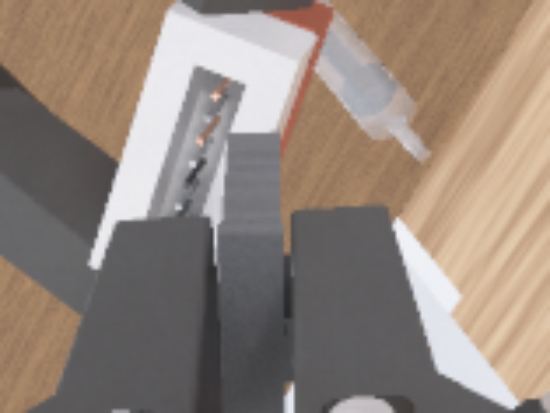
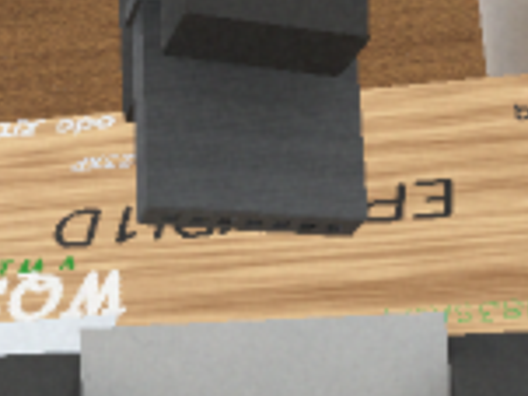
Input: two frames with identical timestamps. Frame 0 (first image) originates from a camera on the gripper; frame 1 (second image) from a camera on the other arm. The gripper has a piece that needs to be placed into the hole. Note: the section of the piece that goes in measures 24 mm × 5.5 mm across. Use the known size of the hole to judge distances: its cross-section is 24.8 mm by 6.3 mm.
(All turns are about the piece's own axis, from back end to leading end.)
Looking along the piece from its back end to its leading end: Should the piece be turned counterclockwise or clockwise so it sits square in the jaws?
Counterclockwise

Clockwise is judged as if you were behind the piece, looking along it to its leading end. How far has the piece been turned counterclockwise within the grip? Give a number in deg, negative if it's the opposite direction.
-3

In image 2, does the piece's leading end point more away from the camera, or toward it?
Toward

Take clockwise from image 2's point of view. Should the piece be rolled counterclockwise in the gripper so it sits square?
No
